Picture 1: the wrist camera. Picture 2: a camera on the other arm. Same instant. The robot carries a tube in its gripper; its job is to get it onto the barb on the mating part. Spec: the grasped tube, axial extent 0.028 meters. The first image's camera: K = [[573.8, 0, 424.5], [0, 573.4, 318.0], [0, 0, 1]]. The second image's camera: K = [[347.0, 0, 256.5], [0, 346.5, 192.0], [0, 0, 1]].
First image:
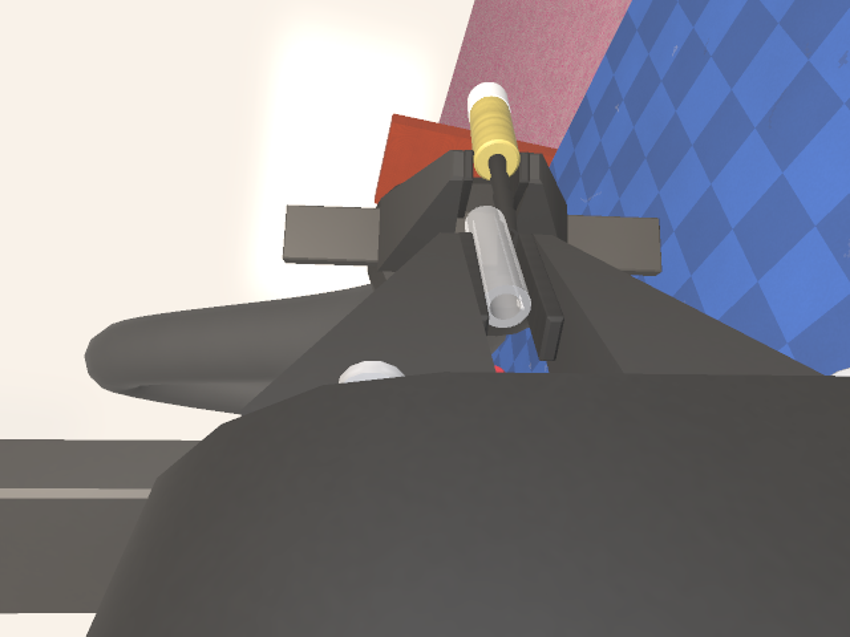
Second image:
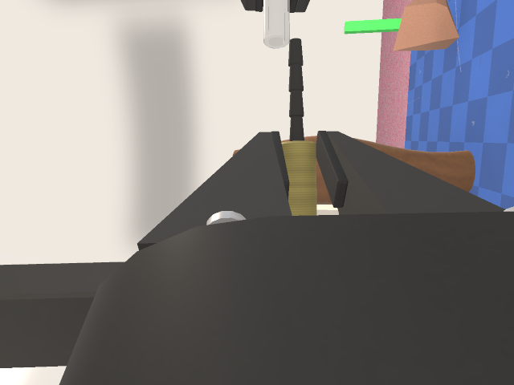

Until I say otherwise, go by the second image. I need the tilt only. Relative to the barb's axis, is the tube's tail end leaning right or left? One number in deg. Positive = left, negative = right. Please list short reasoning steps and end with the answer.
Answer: Leading end at [276, 41]
10 mm back along its center line: [276, 9]
If it were straight, that would be at [275, 6]
The difference has a component of 0.4 px right
At about 3.47 px/mm, that's 0.4 / 3.47 = 0.1 mm
Its tail end leans asin(0.1 / 10) = 1° that way, so its leading end points left
Final answer: -1

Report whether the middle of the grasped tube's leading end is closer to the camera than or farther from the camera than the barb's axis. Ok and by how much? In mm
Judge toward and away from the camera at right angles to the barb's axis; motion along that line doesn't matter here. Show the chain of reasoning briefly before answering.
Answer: The second image: leading end at [276, 41], barb at [295, 40]
The first image: leading end at [484, 223], barb at [508, 235]
Let g be the gap along the axis, d the offset away from the second image's camera, and s the offset to the right in the second image
s ≈ -5.3 mm
In the second image it looks 0.0 mm out along the axis: 0.92 g - 0.38 d - 0.01 s = 0.0
In the first image it looks -2.9 mm out along the axis: 0.59 g - 0.75 d + 0.31 s = -2.9
Solving: g = 0.9 mm, d = 2.4 mm
Final answer: 2.4 mm farther

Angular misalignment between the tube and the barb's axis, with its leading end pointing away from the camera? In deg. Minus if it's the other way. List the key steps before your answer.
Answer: Leading end at [276, 41]
10 mm back along its center line: [276, 9]
If it were straight, that would be at [275, 6]
The difference has a component of 2.6 px farther from the camera
At about 1.78 px/mm, that's 2.6 / 1.78 = 1.5 mm
Its tail end leans asin(1.5 / 10) = 9° that way, so its leading end points closer to the camera
Final answer: -9
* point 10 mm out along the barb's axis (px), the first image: [514, 267]
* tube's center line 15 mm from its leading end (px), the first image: [494, 263]
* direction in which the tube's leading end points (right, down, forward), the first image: [-0.02, -0.58, 0.82]
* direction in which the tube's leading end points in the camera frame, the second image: [-0.01, 0.99, -0.13]
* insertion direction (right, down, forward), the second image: [0.02, 1.00, 0.01]
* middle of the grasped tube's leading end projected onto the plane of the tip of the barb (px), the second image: [276, 45]
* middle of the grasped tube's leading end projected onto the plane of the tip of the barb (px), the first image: [484, 221]

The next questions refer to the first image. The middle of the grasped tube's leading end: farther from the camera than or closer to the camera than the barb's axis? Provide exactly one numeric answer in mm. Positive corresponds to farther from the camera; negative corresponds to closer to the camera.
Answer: -4.1

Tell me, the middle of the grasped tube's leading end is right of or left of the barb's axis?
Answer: left

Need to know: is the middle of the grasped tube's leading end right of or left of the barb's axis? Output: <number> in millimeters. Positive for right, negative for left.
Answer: -4.2
